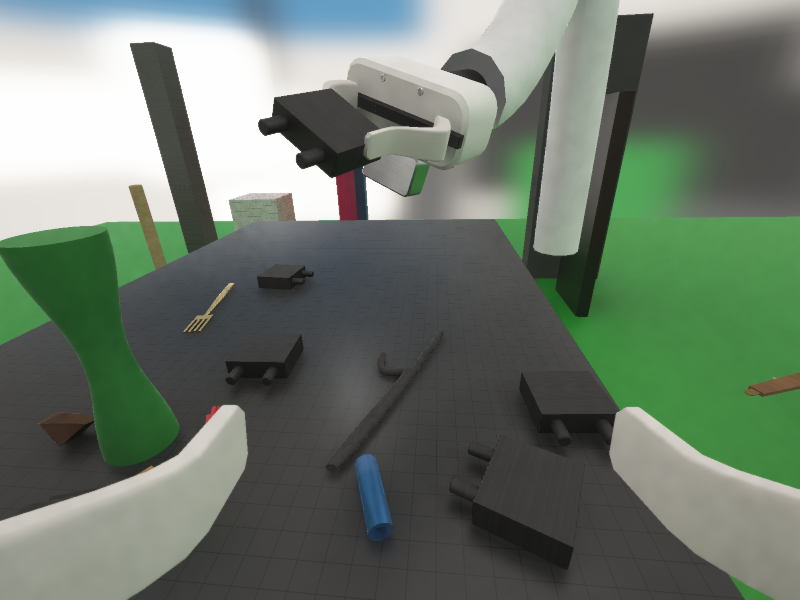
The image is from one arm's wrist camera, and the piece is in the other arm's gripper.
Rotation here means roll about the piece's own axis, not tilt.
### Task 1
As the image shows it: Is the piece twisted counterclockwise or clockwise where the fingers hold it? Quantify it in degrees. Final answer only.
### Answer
17° clockwise

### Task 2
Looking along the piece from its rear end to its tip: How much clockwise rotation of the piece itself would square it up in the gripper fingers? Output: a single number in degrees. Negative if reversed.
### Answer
17

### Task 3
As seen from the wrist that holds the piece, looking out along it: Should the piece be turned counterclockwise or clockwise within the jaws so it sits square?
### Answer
clockwise
